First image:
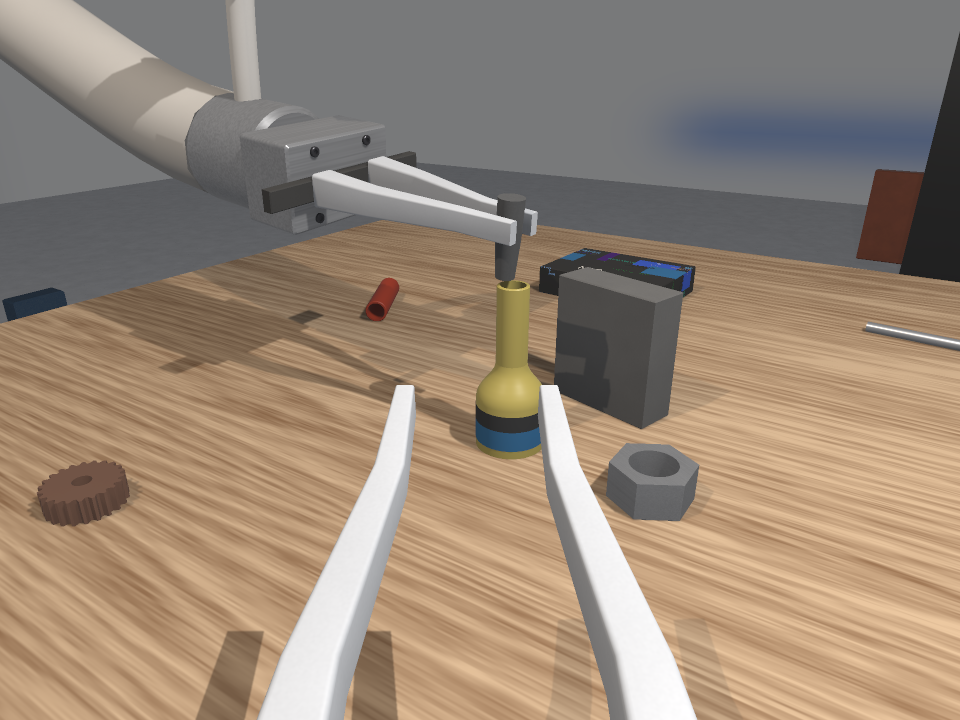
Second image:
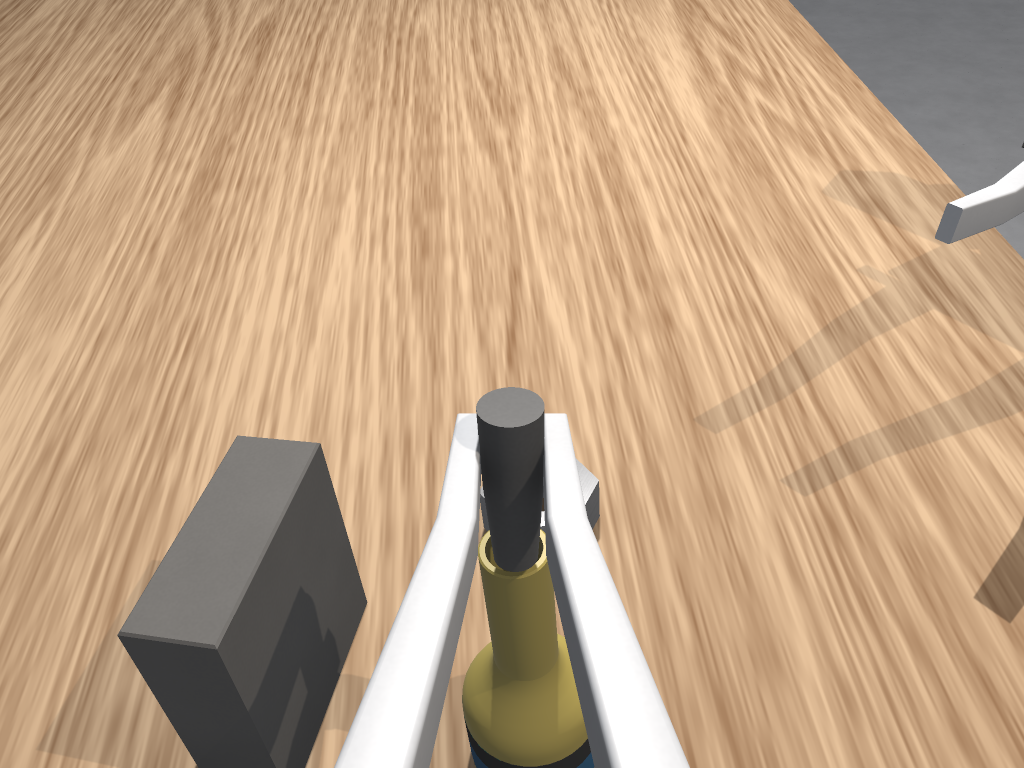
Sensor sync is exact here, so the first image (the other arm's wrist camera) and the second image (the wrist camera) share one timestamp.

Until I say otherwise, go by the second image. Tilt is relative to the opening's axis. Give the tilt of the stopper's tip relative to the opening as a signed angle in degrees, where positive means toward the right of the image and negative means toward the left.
-3°
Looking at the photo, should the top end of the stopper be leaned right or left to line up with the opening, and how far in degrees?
Left, 3°
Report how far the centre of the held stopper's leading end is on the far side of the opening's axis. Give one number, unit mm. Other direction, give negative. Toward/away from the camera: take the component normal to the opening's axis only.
-4.3
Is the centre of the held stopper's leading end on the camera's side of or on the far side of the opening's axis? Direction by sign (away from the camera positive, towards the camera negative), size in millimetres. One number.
-4.3
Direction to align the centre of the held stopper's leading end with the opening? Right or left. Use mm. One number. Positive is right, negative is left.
-0.2
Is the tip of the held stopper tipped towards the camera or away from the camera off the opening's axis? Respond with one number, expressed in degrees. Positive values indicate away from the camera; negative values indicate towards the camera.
-6
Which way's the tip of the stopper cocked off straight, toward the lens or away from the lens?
Toward
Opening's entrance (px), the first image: (513, 285)
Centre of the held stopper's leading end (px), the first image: (504, 277)
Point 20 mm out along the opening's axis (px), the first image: (514, 240)
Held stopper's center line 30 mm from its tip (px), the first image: (510, 211)
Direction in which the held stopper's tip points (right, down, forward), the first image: [-0.06, 0.87, 0.49]
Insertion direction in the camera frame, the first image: [0.00, 0.92, 0.40]
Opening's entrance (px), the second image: (514, 548)
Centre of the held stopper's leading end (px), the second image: (515, 555)
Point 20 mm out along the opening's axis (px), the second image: (506, 479)
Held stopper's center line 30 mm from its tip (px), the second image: (511, 433)
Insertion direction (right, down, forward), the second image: [0.07, 0.76, 0.65]
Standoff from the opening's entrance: 2.9 mm
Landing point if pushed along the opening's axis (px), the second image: (516, 564)
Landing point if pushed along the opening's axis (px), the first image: (504, 283)
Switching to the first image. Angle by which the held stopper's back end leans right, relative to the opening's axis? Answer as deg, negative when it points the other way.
+4
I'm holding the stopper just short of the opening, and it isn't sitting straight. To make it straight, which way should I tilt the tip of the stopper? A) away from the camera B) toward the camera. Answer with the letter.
B
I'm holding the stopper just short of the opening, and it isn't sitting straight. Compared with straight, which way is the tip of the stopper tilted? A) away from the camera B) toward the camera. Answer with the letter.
A
